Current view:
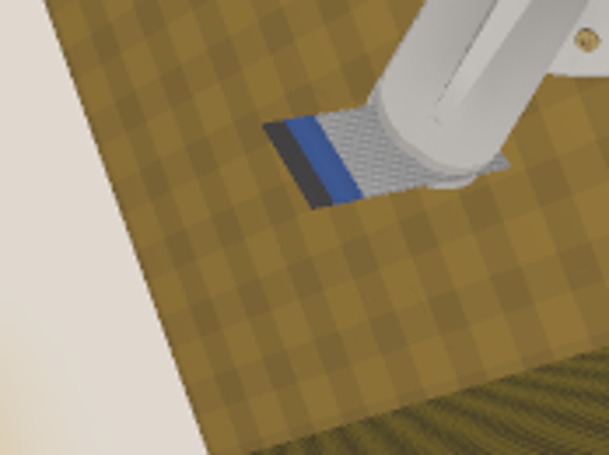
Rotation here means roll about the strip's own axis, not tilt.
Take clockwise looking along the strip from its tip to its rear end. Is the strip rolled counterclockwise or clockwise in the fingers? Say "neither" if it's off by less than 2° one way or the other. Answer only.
Counterclockwise
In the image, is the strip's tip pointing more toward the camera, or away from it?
Toward
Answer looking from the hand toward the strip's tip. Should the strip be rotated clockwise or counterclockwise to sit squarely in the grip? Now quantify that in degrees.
Counterclockwise, 5°
